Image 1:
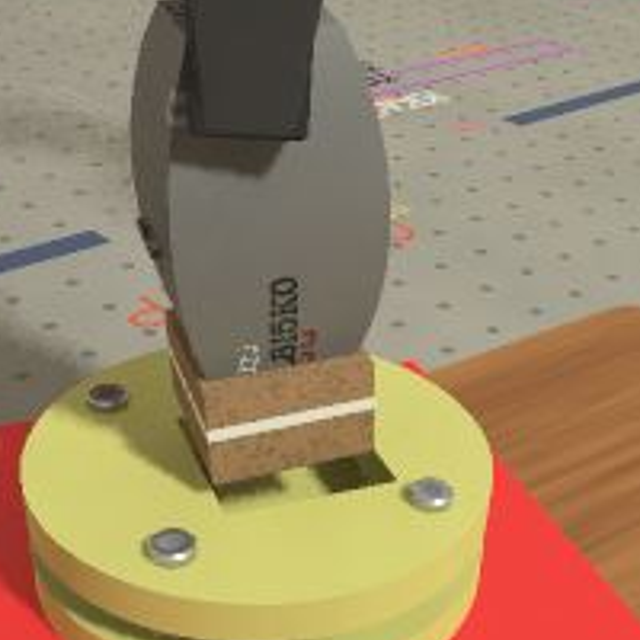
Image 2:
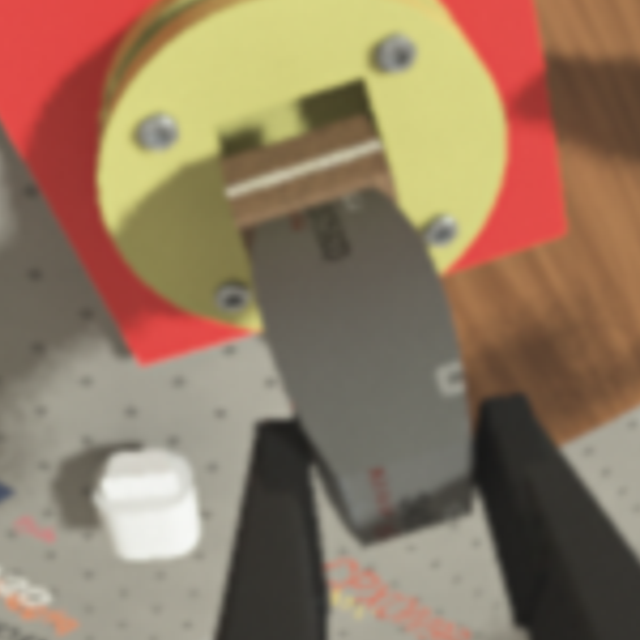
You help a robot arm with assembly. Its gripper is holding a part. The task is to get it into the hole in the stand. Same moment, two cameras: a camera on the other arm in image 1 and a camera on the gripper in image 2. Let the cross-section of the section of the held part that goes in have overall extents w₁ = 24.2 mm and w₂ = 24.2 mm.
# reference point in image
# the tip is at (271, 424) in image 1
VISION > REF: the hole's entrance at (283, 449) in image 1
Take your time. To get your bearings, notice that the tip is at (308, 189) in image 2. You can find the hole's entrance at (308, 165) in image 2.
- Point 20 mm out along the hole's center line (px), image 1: (285, 333)
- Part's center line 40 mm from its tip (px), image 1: (257, 175)
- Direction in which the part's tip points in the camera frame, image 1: [-0.02, 0.78, 0.62]
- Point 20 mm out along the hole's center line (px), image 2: (328, 239)
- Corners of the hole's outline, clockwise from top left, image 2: (207, 127), (364, 75), (399, 200), (256, 246)
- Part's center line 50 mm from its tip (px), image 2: (389, 430)
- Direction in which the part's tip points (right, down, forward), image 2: [-0.11, -0.64, 0.76]
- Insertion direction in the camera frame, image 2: [-0.04, -0.60, 0.80]
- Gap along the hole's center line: 4 mm
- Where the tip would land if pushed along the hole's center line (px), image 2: (304, 174)
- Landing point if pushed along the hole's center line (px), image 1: (271, 446)
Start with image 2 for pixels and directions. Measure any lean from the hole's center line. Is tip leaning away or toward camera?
toward
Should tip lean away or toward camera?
away
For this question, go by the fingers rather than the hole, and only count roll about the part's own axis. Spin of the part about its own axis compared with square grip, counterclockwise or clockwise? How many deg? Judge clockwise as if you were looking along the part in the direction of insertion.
Counterclockwise, 13°
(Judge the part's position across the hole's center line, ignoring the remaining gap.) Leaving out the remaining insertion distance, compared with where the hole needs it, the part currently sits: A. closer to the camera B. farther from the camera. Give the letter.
B
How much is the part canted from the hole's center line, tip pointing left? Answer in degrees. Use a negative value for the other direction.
3
